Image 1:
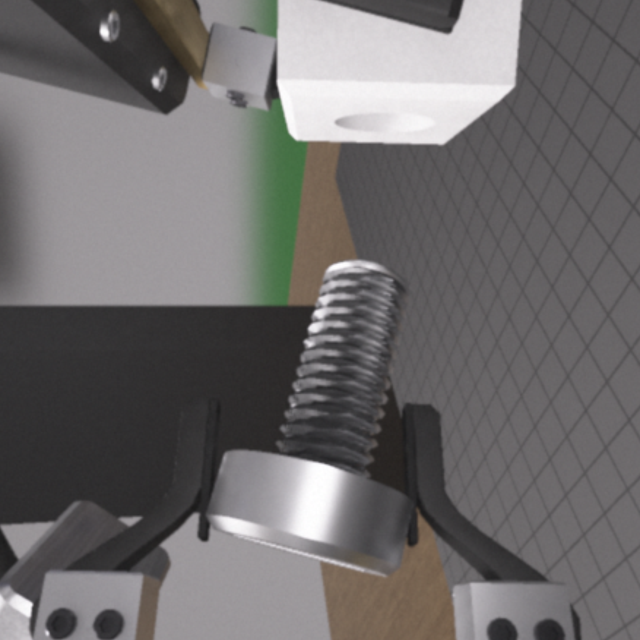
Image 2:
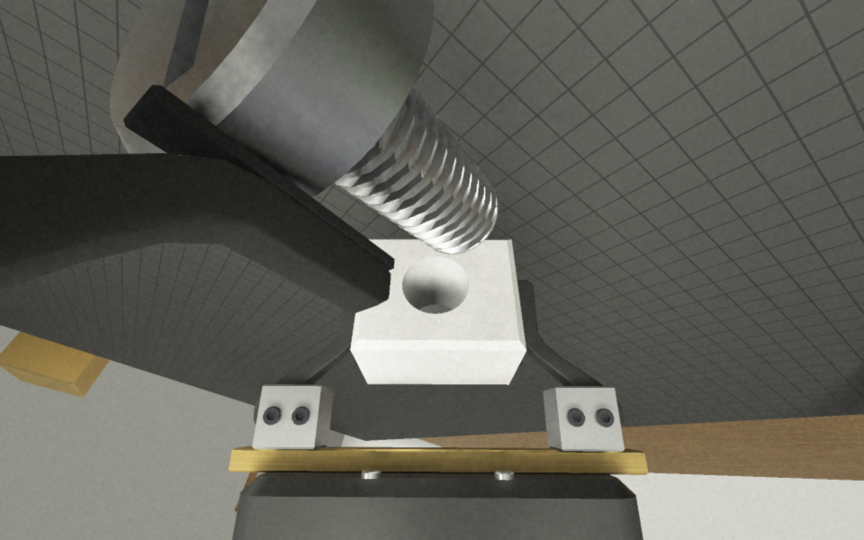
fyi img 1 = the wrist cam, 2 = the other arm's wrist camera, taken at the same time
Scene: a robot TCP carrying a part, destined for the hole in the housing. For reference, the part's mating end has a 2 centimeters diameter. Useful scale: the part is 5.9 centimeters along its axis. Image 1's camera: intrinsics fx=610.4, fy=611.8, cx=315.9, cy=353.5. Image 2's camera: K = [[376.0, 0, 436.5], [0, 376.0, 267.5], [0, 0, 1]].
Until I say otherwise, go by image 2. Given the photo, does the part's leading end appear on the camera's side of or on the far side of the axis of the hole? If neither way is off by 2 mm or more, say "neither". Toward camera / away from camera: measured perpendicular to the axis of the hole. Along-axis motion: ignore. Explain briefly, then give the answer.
Image 2: tip at [460, 215], hole at [435, 283]
Image 1: tip at [367, 281], hole at [383, 123]
Let g be the gap along the axis, d the offset away from image 2's camera, and s the offset to the right in image 2
s ≈ 5.9 mm
In image 2 it looks 15.6 mm out along the axis: 0.52 g + 0.85 d - 0.04 s = 15.6
In image 1 it looks 32.8 mm out along the axis: 0.98 g + 0.02 d + 0.18 s = 32.8
Solving: g = 32.4 mm, d = -1.2 mm
So: neither

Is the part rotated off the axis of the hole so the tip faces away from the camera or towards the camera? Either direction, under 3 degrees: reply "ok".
Away

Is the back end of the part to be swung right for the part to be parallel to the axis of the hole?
Yes
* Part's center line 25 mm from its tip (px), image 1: [341, 386]
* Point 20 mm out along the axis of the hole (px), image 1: [379, 224]
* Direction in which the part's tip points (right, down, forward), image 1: [0.25, -0.91, 0.33]
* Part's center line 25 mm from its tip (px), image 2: [397, 158]
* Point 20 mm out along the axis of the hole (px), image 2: [435, 243]
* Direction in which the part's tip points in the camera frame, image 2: [0.49, 0.28, 0.82]
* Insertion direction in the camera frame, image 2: [0.00, 0.56, 0.83]
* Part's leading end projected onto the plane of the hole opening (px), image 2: [454, 288]
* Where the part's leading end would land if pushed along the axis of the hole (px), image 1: [374, 128]

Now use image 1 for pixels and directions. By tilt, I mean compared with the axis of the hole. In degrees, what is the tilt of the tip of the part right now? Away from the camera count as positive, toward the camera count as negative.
+31°
